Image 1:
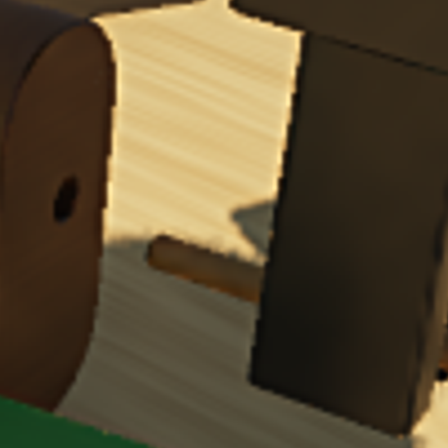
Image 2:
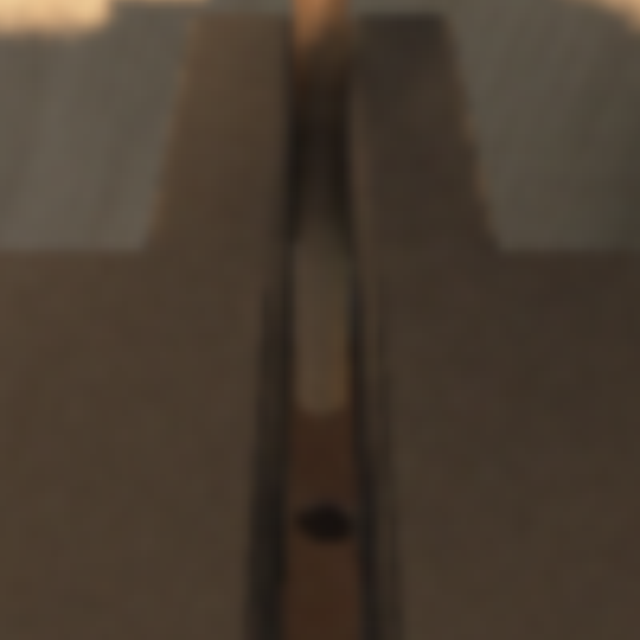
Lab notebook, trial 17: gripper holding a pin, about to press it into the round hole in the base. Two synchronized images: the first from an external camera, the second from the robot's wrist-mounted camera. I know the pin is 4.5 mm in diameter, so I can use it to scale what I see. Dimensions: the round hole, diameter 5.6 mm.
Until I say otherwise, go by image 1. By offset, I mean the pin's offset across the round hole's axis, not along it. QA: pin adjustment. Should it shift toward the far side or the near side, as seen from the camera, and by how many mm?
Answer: Near side, 3.3 mm
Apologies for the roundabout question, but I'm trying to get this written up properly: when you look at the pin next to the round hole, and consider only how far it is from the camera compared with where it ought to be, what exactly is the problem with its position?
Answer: It's too far from the camera
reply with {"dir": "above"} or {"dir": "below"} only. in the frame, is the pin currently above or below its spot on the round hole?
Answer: {"dir": "below"}
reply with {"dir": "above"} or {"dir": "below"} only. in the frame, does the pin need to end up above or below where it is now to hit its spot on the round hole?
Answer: {"dir": "above"}
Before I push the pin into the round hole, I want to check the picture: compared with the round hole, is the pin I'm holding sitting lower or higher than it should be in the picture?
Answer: lower
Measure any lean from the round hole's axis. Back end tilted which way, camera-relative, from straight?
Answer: Away from the camera.
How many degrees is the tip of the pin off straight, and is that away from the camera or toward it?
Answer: 6.4°, toward the camera
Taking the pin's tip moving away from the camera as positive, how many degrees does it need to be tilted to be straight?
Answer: 6.4°
